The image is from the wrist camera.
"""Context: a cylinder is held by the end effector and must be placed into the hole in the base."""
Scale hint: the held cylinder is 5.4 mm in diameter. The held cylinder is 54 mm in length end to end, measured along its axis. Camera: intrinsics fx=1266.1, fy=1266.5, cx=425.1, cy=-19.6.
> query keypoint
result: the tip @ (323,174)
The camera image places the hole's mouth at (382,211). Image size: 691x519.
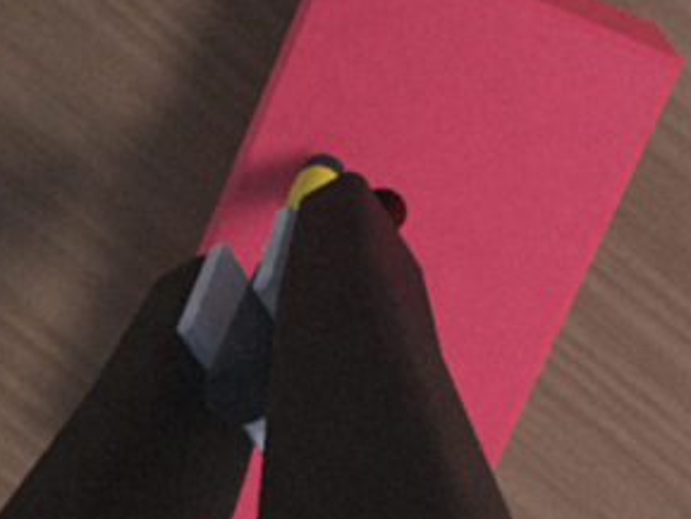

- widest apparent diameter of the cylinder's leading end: 39 px
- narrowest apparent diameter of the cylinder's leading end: 38 px
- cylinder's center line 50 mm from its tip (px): (247,369)
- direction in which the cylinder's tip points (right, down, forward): [0.04, -0.15, 0.99]
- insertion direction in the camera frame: [0.04, -0.15, 0.99]
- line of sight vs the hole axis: 19°
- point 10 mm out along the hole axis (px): (375,241)
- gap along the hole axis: 2.3 mm
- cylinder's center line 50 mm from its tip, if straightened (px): (246,369)
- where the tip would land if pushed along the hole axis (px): (326,169)
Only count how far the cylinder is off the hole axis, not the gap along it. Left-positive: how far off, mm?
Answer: 7.8 mm
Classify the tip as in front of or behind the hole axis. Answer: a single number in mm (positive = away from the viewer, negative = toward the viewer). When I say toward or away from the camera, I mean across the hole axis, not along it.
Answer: -3.0
